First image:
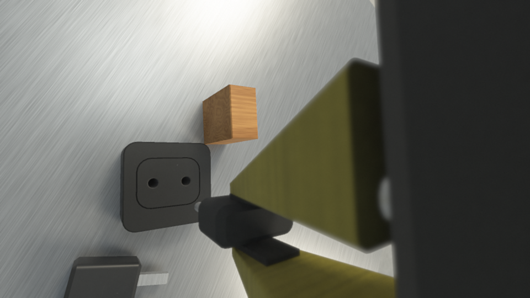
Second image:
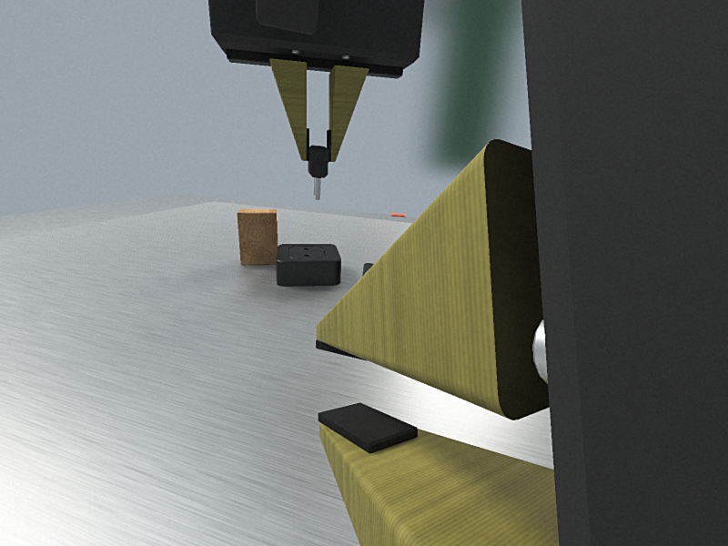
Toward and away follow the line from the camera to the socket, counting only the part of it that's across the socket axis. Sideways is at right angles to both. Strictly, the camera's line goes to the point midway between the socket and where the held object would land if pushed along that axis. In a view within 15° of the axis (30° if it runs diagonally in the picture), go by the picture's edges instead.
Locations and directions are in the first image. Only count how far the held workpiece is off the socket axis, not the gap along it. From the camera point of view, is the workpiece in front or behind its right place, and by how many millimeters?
Behind, 15 mm
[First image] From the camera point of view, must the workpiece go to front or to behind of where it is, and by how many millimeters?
To front, 15 mm
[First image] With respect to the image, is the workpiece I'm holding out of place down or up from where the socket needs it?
down
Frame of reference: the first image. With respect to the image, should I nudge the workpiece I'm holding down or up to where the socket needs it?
up
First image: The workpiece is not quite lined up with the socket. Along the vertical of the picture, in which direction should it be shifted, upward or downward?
Upward
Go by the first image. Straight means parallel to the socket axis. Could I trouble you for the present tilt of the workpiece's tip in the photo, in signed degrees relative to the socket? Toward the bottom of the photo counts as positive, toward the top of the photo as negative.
-2°
